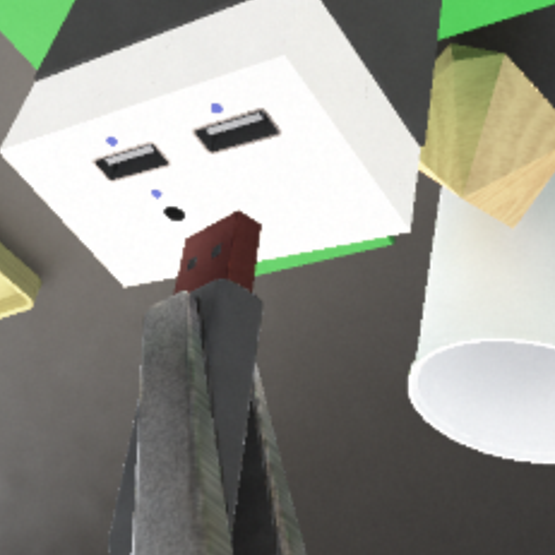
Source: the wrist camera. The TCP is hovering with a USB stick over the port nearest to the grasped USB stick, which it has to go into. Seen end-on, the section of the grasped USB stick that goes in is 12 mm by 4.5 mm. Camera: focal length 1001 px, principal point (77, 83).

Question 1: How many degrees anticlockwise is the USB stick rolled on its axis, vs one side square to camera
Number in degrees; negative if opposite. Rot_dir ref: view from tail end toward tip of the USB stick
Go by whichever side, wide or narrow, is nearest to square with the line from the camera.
-34
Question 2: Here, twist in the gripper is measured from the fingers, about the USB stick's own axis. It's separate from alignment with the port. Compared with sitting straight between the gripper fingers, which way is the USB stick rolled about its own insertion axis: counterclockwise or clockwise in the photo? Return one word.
counterclockwise
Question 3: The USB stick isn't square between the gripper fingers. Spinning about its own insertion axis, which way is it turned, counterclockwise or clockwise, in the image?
counterclockwise
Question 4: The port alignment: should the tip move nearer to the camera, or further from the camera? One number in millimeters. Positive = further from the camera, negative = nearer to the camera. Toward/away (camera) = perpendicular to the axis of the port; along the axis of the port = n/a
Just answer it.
-2.3
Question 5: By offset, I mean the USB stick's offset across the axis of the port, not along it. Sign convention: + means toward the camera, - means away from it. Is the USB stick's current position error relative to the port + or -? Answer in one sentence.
The error is -.
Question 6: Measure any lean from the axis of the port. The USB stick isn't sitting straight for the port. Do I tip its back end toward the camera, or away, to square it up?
Toward
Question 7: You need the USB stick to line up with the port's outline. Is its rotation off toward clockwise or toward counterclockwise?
It's off toward counterclockwise.
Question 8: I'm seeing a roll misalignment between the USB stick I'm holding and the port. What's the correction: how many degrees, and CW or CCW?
16° CW
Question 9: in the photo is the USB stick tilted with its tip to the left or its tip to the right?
left
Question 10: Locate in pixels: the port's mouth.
(235, 131)
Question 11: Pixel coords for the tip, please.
(222, 230)
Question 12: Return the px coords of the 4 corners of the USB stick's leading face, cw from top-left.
(184, 237), (238, 207), (263, 223), (208, 252)
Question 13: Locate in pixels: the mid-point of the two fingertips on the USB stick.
(199, 329)
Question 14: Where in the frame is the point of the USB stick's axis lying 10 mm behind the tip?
(211, 292)
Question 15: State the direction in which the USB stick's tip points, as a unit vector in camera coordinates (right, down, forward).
[0.24, -0.73, 0.64]
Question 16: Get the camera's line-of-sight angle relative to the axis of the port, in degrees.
46 deg
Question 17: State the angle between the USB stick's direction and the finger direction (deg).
19 deg
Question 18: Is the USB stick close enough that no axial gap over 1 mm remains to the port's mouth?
no
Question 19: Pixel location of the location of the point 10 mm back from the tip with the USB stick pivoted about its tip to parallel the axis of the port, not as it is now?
(206, 287)
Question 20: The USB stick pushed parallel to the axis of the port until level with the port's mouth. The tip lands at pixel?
(247, 146)
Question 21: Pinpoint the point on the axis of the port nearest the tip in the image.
(210, 215)
